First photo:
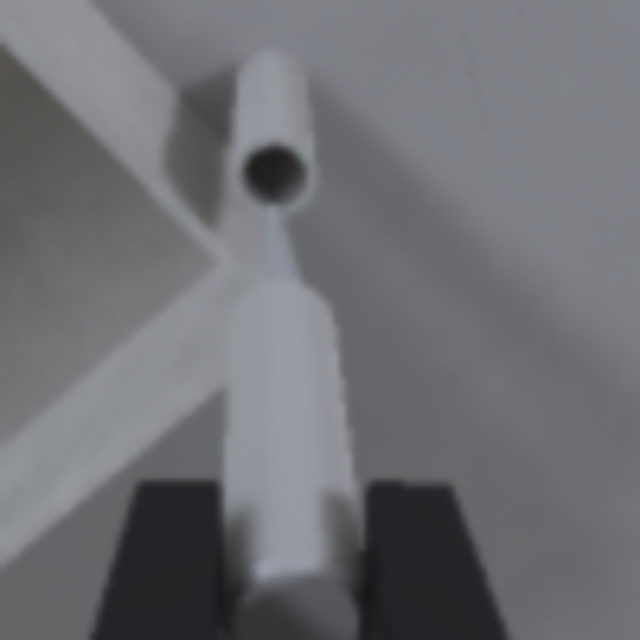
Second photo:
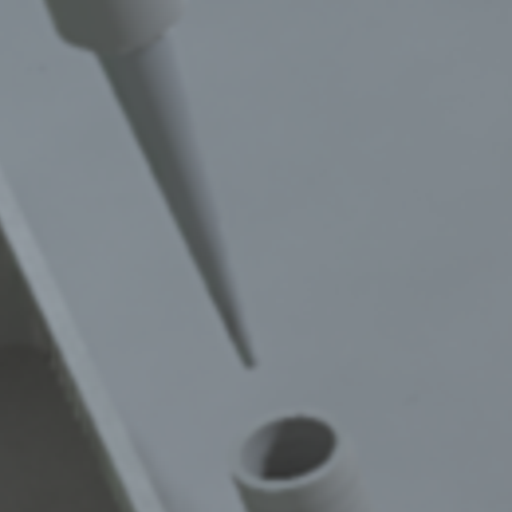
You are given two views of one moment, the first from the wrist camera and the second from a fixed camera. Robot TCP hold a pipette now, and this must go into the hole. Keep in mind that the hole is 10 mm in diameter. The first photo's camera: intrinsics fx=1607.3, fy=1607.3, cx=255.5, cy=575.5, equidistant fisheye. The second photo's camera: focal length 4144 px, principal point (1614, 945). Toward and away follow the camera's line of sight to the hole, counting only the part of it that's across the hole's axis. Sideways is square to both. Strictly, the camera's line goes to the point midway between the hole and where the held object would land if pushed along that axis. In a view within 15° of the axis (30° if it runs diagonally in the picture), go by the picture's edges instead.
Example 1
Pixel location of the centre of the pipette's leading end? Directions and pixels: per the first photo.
(274, 208)
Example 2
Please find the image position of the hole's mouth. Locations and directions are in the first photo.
(274, 177)
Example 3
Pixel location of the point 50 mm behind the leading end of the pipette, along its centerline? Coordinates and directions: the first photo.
(282, 349)
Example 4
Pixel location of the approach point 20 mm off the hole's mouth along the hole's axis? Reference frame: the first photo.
(275, 220)
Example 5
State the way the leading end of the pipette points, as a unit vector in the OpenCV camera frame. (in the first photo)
[-0.01, -0.53, 0.85]
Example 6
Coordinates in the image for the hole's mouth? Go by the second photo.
(288, 448)
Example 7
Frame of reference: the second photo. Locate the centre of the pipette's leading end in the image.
(250, 364)
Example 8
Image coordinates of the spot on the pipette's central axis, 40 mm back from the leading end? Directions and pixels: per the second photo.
(133, 45)
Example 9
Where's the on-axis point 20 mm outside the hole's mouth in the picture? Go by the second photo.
(233, 301)
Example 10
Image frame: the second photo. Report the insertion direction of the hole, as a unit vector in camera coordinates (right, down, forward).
[0.04, 0.65, 0.76]
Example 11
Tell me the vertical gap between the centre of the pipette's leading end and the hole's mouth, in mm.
12.4 mm
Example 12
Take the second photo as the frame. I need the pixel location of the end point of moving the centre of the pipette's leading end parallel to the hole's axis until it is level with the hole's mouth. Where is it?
(284, 453)
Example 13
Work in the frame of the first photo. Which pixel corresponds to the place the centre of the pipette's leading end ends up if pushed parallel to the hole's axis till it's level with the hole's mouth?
(274, 182)
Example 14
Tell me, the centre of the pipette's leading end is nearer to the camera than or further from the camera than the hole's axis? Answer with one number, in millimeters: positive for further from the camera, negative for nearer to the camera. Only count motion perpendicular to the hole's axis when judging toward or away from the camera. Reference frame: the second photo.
-0.6
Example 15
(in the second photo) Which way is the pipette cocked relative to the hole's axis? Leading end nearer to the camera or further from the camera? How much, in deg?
0°
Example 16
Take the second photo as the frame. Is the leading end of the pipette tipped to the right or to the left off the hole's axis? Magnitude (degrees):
0°
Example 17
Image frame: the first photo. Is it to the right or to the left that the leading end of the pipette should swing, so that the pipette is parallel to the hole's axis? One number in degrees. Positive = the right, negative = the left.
0
